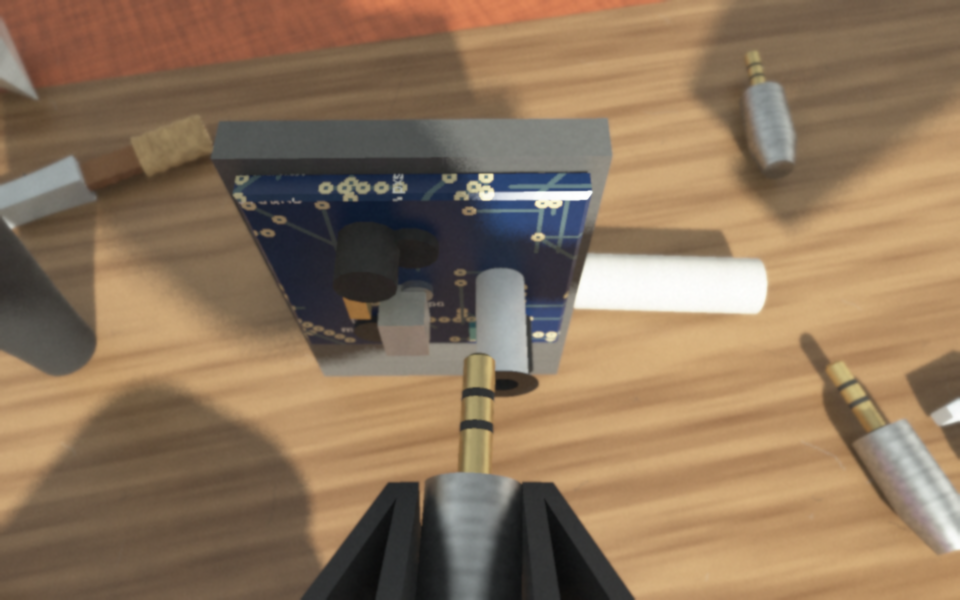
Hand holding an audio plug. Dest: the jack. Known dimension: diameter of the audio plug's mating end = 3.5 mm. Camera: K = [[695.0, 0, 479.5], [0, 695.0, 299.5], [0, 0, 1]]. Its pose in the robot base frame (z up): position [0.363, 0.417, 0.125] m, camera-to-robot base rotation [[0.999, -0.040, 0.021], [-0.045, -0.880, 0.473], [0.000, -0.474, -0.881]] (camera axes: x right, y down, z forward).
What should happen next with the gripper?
Tilt the audio plug's rear end 3° right, pivoting on its tip. Move the audio plug 3 mm right and 11 mm away from the camera. Then slide it straight in.

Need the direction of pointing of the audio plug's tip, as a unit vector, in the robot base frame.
[0.09, 1.00, 0.00]

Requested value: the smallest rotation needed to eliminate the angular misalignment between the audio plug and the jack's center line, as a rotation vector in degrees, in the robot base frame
[0, 0, 3]

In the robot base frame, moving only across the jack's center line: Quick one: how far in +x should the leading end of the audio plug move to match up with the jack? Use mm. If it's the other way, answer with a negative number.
3

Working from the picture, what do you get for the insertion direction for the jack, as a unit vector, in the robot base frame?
[0.04, 1.00, 0.00]
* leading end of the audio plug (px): (479, 357)
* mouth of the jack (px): (502, 384)
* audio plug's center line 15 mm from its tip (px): (473, 495)
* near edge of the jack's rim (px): (502, 378)
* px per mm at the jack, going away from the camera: 2.9
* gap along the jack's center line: 1 mm
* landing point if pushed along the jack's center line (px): (479, 346)
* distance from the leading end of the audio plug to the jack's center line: 12 mm
